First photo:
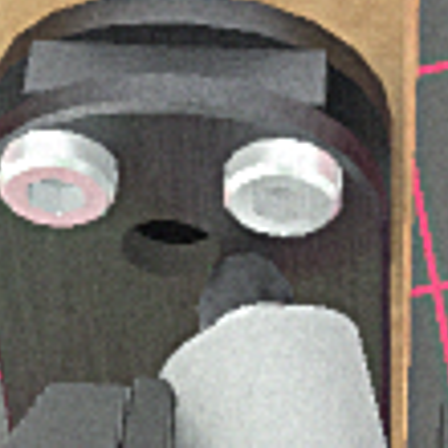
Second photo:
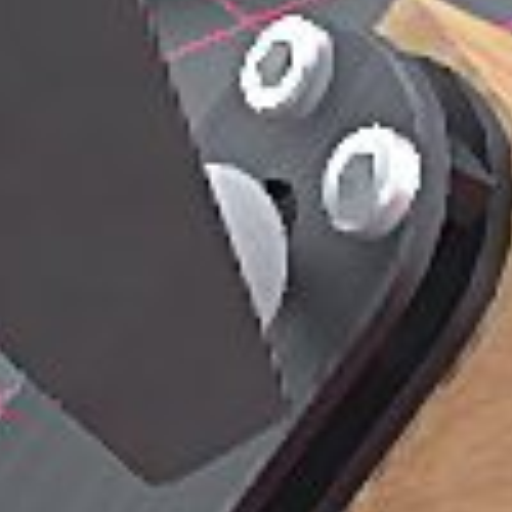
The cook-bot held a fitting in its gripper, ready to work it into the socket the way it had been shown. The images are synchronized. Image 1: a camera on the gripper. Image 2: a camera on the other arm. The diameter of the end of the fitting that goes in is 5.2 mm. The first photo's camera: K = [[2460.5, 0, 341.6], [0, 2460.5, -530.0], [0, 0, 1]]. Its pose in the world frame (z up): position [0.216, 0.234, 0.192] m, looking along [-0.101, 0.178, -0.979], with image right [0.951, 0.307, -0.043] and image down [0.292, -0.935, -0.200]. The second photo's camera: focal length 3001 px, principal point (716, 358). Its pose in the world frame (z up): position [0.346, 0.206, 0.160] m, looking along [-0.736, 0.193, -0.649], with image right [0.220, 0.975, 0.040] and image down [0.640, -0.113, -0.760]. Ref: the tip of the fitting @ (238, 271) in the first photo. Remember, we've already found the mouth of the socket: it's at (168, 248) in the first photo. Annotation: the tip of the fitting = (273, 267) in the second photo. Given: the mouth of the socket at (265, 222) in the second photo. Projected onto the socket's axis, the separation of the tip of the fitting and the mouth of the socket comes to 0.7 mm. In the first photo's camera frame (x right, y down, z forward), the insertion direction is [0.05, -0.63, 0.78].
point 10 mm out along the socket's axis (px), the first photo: (148, 416)
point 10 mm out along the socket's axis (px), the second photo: (130, 170)
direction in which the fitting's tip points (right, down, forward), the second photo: [0.52, 0.03, 0.85]
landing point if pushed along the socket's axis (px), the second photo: (282, 271)
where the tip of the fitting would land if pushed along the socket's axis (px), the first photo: (239, 260)

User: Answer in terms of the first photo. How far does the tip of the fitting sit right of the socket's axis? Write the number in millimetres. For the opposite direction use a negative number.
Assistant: 3.9

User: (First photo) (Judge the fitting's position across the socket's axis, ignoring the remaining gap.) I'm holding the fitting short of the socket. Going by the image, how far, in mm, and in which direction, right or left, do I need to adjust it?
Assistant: 3.9 mm, left

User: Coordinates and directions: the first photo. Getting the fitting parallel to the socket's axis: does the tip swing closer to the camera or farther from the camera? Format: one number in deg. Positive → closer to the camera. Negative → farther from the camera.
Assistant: -2

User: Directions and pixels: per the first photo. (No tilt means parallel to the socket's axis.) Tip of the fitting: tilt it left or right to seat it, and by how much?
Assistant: Right by 18°

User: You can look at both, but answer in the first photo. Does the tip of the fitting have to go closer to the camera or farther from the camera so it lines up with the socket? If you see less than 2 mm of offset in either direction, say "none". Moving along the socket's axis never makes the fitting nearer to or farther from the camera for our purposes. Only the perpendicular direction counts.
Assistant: none

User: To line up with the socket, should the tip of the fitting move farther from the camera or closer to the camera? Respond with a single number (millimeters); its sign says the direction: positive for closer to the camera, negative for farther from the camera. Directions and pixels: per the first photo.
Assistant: 0.4

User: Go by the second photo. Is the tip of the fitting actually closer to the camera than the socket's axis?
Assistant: yes

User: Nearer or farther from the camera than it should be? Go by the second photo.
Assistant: nearer

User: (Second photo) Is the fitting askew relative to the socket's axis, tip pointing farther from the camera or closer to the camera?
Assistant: farther

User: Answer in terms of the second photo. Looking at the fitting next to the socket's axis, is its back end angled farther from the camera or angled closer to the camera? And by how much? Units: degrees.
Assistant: 14° closer
